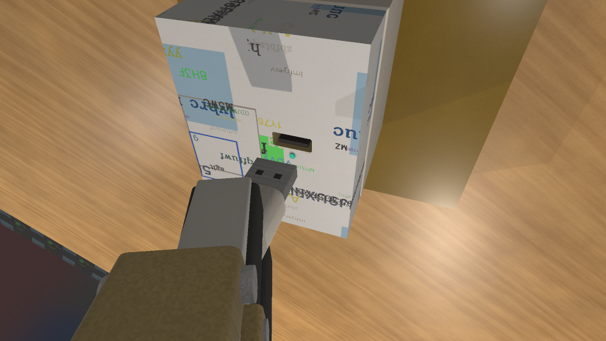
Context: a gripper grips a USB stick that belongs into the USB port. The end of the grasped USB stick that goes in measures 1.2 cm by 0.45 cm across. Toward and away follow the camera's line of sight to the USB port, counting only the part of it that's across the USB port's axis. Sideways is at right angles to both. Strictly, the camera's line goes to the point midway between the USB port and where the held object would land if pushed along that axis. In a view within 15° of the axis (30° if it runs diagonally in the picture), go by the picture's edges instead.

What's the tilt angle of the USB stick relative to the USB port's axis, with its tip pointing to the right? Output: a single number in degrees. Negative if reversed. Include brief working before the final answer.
Tip at (277, 166)
10 mm back along its center line: (262, 191)
If it were straight, that would be at (263, 191)
The difference has a component of 0.2 px to the left
At about 3.82 px/mm, that's 0.2 / 3.82 = 0.1 mm
Its back end leans asin(0.1 / 10) = 1° that way, so its tip points to the right
So: 1
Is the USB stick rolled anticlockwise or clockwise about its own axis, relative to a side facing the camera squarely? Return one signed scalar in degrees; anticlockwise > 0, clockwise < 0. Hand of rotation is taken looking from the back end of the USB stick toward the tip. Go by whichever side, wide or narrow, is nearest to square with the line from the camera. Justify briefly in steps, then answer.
Across its tip, its midline runs from (257, 162) to (297, 171)
Square to the camera, that would run from (258, 156) to (295, 177)
So it's rolled about 26° anticlockwise
So: 26
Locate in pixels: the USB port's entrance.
(291, 142)
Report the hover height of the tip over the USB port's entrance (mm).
11.5 mm
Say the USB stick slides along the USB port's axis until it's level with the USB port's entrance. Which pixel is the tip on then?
(291, 142)
